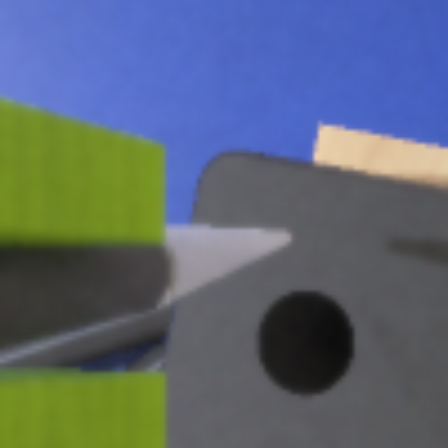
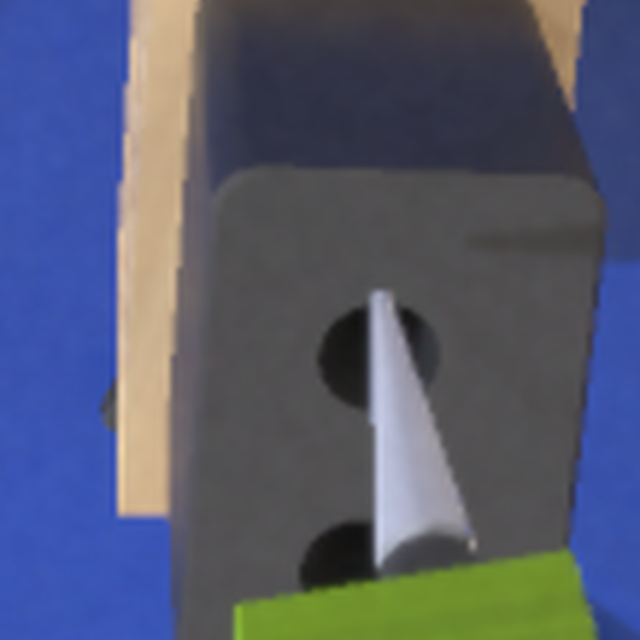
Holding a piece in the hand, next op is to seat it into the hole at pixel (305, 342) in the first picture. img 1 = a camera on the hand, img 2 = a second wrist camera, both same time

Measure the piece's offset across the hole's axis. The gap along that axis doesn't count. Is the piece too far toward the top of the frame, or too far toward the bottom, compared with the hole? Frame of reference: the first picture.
Too far toward the top
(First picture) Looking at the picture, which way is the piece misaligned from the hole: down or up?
Up
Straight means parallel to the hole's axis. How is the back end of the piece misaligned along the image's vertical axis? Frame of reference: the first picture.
Tilted down
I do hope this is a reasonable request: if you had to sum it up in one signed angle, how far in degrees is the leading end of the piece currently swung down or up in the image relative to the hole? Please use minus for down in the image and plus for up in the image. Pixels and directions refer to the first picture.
+6°
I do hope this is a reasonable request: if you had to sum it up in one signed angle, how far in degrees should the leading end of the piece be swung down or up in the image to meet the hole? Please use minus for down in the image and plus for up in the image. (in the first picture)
-6°
